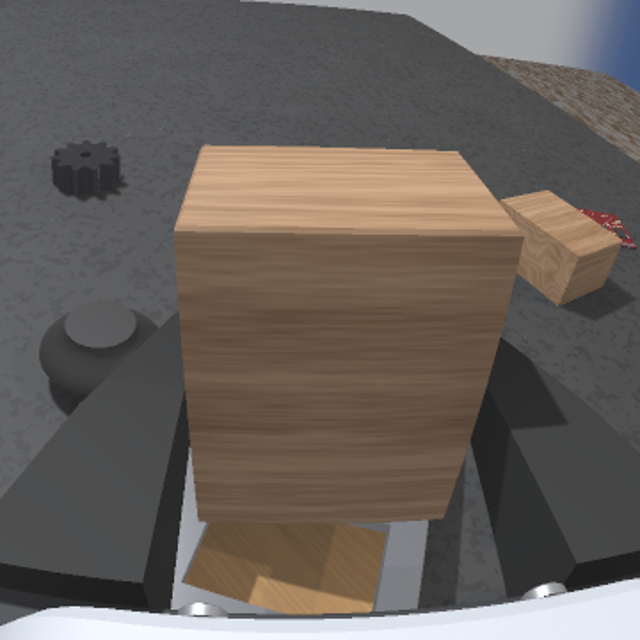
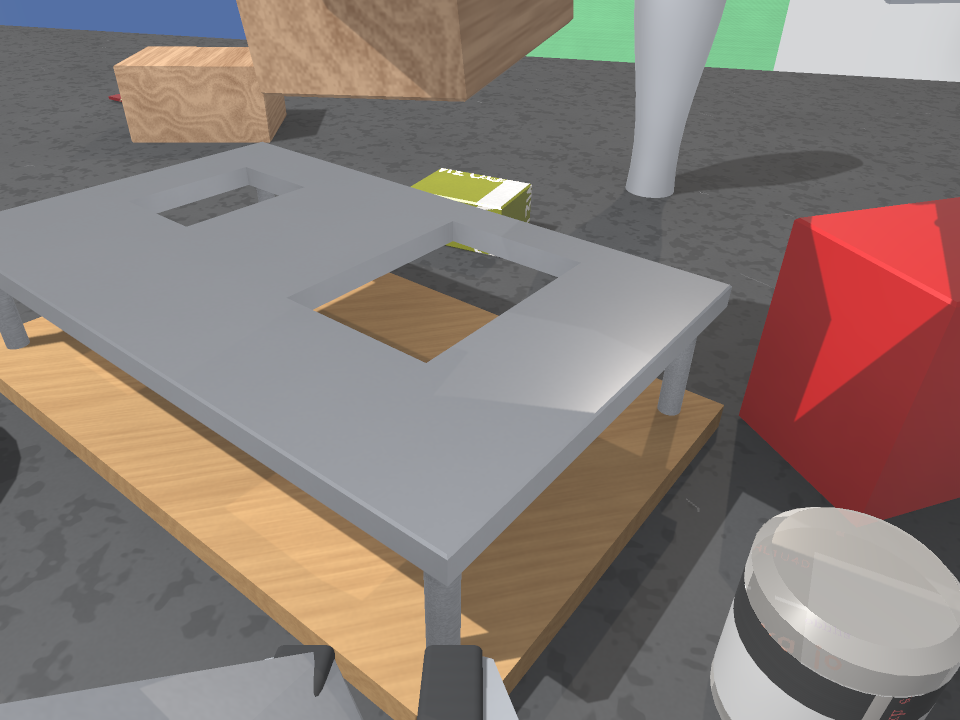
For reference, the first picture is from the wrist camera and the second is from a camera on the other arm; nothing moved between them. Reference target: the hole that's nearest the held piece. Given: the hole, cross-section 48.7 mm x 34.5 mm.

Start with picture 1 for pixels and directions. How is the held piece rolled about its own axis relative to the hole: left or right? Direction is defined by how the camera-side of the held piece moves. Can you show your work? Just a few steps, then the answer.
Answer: Across its leading end, its midline runs from (208, 461) to (424, 460)
Matched to the hole, that would run from (214, 441) to (426, 480)
So it's rolled about 14° right
So: right
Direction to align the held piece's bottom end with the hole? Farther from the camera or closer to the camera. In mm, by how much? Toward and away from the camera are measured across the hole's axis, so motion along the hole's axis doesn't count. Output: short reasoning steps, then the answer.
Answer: Picture 1: leading end at (318, 463), hole at (292, 555)
Picture 2: leading end at (432, 55), hole at (441, 279)
Let g be the gap along the axis, d the offset away from picture 1's camera, and s the offset to the right in picture 1
s ≈ -0.2 mm
In picture 1 it looks 20.8 mm out along the axis: 0.48 g + 0.88 d = 20.8
In picture 2 it looks 36.8 mm out along the axis: 0.89 g + 0.3 d + 0.34 s = 36.8
Solving: g = 41.0 mm, d = 1.3 mm
So: closer, 1.3 mm
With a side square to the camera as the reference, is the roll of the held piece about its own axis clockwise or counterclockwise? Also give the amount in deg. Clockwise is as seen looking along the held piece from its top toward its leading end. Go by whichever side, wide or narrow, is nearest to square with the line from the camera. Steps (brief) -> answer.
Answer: Across its leading end, its midline runs from (208, 461) to (424, 460)
Square to the camera, that would run from (210, 450) to (426, 470)
So it's rolled about 8° counterclockwise
So: counterclockwise, 8 degrees
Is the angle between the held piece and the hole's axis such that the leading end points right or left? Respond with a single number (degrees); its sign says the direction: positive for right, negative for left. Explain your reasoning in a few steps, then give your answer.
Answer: Leading end at (318, 463)
50 mm back along its center line: (337, 260)
If it were straight, that would be at (367, 276)
The difference has a component of 32.9 px left
At about 6.09 px/mm, that's 32.9 / 6.09 = 5.4 mm
Its top leans asin(5.4 / 50) = 6° that way, so its leading end points right
So: 6
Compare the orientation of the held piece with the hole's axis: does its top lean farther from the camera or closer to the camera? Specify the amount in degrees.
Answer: farther, 3 degrees
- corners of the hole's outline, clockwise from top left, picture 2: (286, 297), (452, 221), (581, 262), (426, 363)
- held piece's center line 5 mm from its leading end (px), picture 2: (428, 22)
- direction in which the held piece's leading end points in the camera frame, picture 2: [0.09, 0.80, 0.59]
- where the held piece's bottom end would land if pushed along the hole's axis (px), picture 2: (435, 277)
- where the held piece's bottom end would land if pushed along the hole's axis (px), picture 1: (292, 550)
